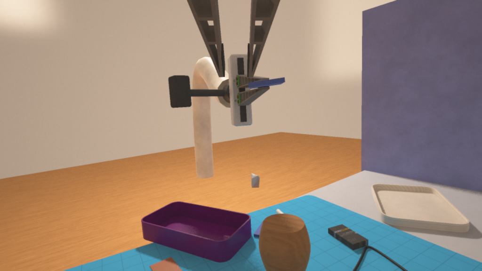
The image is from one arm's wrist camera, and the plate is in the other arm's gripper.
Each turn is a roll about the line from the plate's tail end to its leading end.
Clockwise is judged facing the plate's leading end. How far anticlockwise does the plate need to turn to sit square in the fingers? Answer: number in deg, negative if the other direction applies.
-5
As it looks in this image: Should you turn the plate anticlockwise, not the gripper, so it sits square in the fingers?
no
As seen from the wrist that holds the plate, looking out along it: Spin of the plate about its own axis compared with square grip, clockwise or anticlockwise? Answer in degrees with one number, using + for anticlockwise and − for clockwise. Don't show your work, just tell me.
-5
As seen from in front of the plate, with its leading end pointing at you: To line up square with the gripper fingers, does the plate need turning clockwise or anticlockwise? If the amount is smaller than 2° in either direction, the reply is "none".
clockwise
